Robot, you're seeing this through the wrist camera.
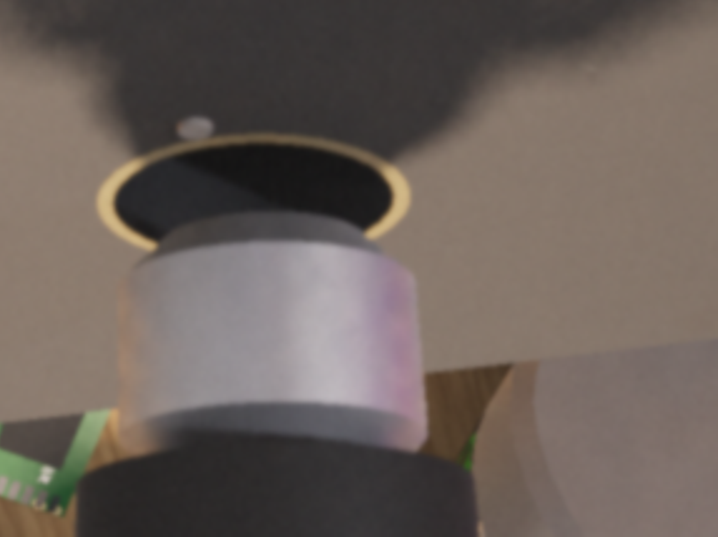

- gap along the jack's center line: 5.4 mm
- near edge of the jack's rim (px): (250, 141)
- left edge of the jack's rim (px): (112, 207)
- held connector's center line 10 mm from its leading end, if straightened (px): (271, 410)

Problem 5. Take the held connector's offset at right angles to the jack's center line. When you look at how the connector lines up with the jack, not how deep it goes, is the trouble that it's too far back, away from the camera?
No

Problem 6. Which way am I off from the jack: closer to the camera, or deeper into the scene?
Closer to the camera.

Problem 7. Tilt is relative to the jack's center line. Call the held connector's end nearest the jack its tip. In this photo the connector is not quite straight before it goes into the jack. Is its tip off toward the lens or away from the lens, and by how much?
Toward the lens, 5°

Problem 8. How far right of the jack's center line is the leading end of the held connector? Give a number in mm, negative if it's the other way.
0.5
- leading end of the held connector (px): (263, 245)
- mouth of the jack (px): (253, 202)
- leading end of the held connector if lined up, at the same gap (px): (256, 282)
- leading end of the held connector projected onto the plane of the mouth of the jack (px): (259, 162)
